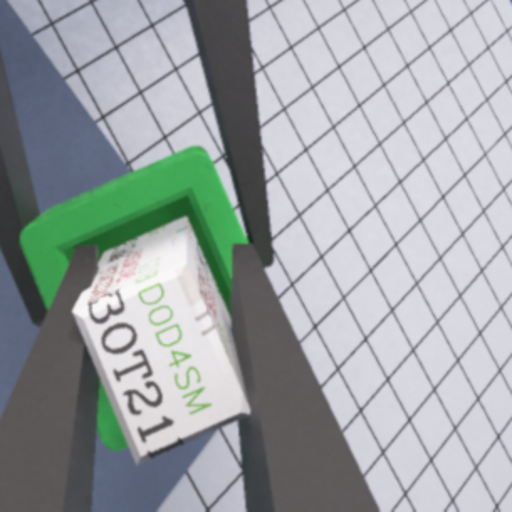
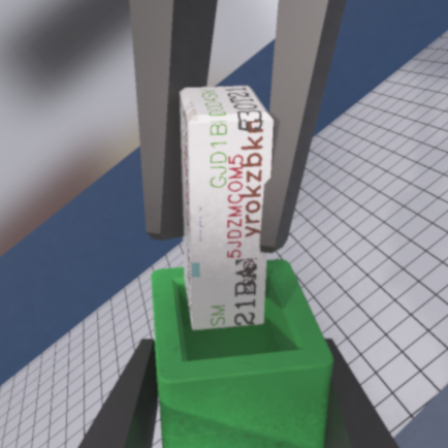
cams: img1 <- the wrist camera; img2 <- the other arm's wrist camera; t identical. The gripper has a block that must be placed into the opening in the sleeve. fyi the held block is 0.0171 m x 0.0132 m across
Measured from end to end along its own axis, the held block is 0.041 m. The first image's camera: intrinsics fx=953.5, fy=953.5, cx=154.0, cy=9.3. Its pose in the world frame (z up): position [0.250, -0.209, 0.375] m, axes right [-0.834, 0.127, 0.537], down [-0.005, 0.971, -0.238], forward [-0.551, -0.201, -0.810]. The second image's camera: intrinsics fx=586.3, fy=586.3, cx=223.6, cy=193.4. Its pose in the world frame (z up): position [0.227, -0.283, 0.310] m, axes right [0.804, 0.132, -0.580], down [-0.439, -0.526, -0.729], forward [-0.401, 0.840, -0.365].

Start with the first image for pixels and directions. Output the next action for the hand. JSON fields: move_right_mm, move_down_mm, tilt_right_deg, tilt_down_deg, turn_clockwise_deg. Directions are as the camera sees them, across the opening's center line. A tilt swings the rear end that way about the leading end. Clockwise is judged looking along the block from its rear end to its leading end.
{"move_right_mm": -1.7, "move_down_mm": 2.5, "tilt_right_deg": 1, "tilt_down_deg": 0, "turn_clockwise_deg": 0}
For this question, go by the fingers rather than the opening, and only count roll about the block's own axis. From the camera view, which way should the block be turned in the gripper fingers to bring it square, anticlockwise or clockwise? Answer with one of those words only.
clockwise
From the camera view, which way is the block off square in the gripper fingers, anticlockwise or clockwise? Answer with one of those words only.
anticlockwise
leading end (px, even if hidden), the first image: (168, 287)
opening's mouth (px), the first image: (157, 299)
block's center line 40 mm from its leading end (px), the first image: (161, 361)
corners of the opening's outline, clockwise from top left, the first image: (62, 251), (187, 195), (254, 349), (127, 406)
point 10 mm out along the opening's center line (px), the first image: (156, 314)
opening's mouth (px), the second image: (232, 310)
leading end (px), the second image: (221, 302)
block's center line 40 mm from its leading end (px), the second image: (223, 107)
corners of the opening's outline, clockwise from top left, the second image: (176, 280), (269, 272), (298, 346), (187, 357)
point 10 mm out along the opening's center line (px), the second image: (233, 269)
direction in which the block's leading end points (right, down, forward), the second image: [-0.01, 0.90, 0.44]
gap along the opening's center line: 3 mm
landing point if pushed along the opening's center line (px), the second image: (221, 316)
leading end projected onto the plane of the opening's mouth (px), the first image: (168, 283)
